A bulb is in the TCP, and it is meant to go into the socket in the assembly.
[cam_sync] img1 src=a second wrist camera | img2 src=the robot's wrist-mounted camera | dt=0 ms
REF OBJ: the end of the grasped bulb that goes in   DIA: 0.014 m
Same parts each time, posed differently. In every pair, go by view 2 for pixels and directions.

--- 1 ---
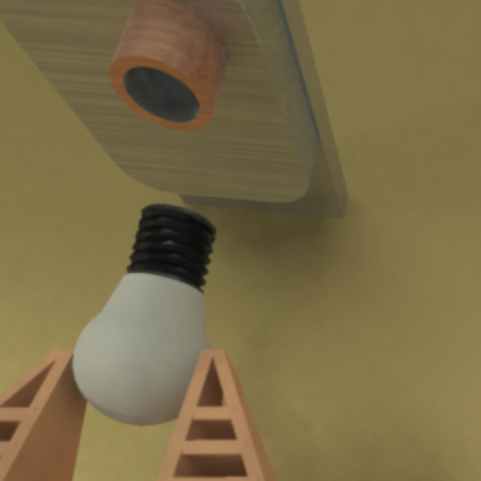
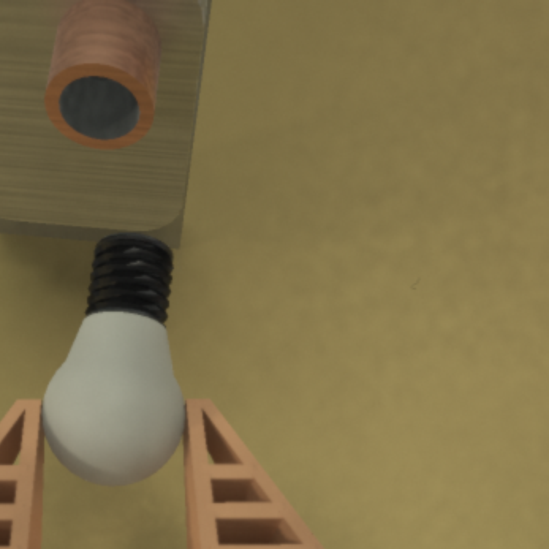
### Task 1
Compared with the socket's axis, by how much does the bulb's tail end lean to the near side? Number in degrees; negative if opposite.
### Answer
-6

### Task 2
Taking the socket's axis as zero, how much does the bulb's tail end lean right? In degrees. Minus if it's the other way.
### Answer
0

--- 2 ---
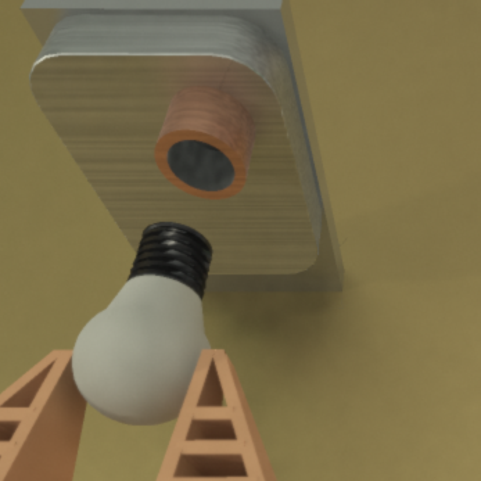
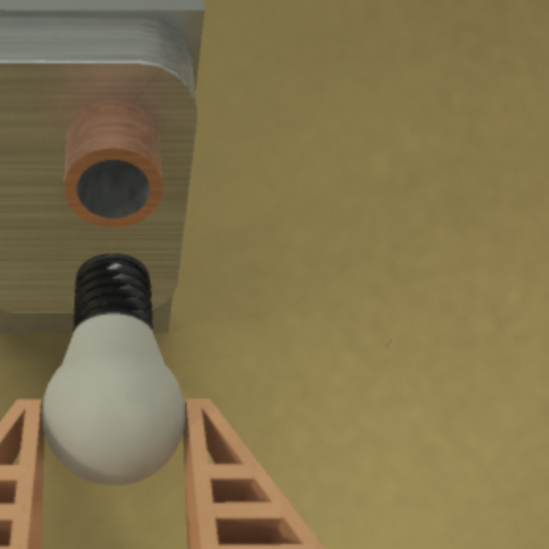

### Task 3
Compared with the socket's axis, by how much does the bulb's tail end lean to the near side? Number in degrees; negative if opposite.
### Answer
0

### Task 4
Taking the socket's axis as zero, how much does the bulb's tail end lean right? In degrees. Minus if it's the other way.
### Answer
0

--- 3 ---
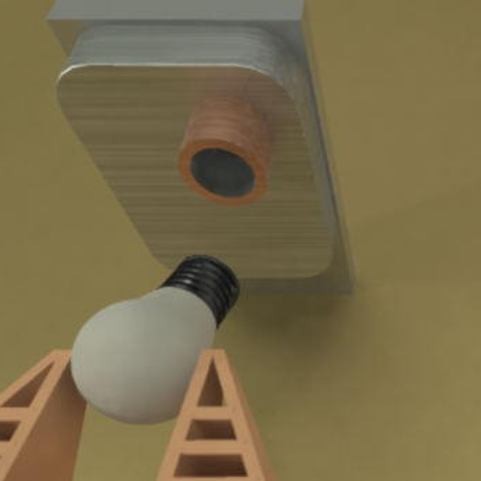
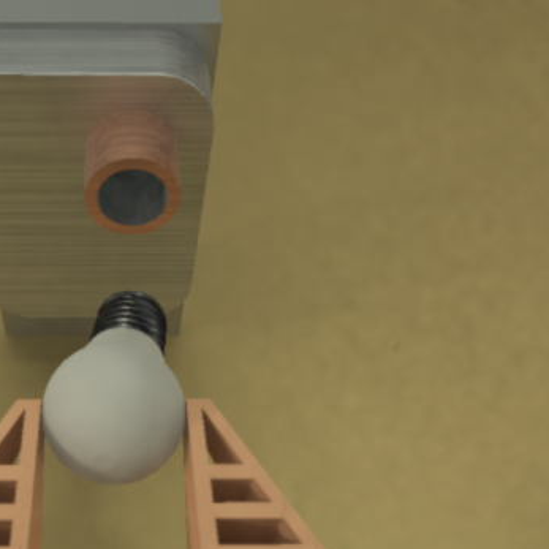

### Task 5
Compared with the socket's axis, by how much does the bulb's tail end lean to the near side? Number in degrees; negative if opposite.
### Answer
21

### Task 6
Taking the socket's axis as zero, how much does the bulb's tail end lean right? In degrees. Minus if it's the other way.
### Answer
-6
